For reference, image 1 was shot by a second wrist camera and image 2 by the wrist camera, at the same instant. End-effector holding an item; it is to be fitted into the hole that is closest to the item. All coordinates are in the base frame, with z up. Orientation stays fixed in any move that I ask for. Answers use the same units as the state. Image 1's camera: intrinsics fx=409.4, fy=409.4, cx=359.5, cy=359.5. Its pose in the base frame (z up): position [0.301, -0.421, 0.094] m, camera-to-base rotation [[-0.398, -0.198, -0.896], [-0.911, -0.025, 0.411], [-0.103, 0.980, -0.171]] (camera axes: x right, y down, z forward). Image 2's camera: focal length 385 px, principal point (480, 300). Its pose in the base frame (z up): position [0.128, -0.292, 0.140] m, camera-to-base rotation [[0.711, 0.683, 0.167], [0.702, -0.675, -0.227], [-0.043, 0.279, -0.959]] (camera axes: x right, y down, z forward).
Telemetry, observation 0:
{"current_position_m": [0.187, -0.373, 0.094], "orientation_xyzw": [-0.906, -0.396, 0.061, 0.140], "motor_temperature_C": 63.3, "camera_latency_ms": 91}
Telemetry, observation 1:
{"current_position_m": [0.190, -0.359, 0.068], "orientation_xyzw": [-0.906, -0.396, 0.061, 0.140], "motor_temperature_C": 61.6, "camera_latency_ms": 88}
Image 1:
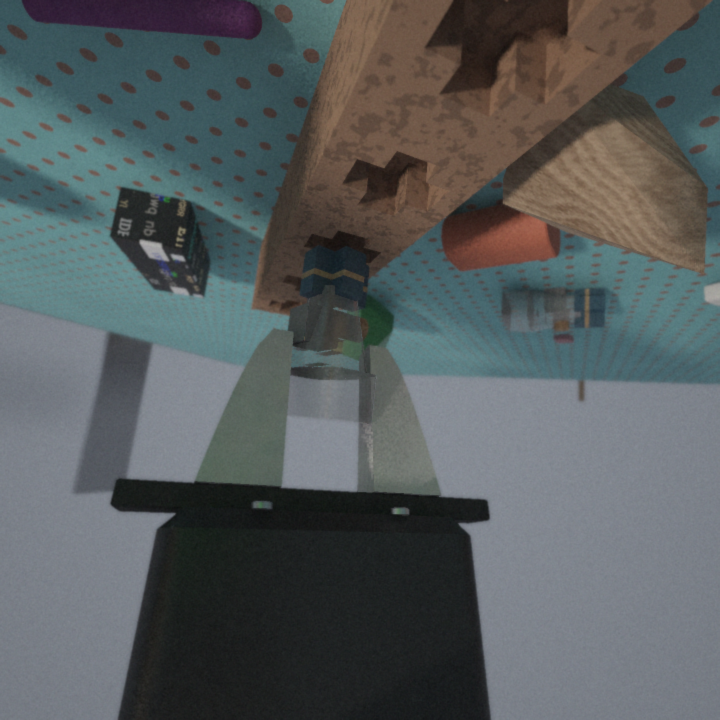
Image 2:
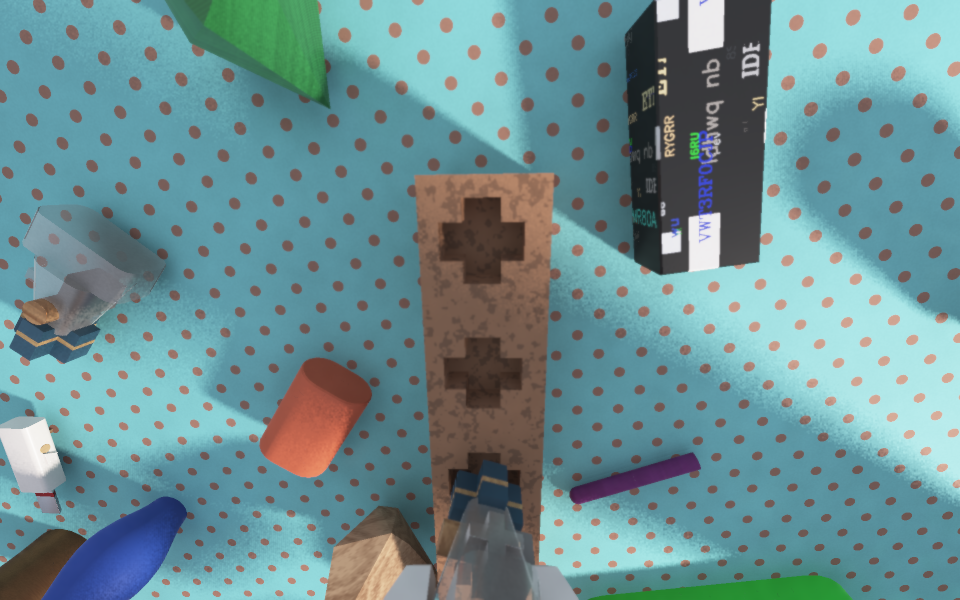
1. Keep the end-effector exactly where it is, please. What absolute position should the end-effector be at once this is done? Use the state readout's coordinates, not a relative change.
[0.190, -0.359, 0.068]
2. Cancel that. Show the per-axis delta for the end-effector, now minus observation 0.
[0.003, 0.014, -0.026]
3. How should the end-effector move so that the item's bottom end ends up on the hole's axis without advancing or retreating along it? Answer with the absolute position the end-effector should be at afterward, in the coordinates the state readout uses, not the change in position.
[0.190, -0.360, 0.068]
